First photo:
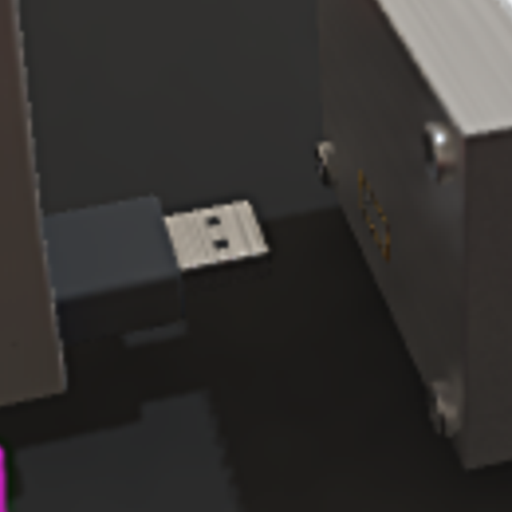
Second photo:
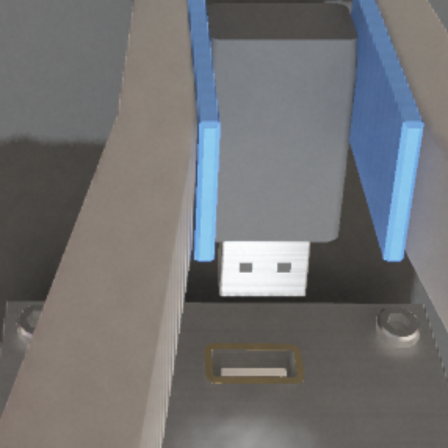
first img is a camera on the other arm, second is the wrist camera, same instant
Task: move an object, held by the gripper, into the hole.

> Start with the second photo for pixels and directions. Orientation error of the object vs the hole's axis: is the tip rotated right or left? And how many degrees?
0.5° right

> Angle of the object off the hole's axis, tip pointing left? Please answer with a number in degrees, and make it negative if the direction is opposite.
-0.5

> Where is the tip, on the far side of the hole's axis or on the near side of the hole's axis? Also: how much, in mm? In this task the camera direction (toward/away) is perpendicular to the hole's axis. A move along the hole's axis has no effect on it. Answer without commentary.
0.1 mm to the far side

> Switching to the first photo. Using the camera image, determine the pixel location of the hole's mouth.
(374, 215)

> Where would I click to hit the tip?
(260, 238)

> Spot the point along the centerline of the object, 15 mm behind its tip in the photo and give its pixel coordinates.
(149, 260)

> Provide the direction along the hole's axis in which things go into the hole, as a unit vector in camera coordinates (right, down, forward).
[0.96, -0.16, 0.24]

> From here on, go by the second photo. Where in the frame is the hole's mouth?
(253, 363)

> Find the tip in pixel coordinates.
(260, 284)

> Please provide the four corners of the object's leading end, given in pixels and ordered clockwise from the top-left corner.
(217, 272), (300, 272), (305, 297), (219, 297)

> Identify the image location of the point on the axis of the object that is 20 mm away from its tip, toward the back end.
(269, 175)

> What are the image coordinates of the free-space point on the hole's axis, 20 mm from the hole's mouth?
(262, 263)

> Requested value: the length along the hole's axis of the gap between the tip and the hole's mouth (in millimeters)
15.8

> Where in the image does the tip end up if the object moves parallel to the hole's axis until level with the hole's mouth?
(254, 362)

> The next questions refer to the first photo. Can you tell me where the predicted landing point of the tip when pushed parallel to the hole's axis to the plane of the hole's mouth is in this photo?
(373, 215)
